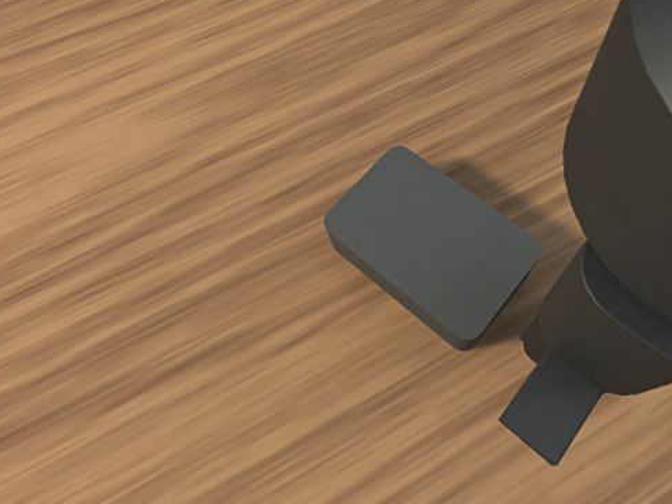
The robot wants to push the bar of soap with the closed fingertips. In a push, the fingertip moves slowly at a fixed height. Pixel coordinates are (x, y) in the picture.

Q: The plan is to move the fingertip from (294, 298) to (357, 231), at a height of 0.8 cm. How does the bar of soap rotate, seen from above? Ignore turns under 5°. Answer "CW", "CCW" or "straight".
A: CW
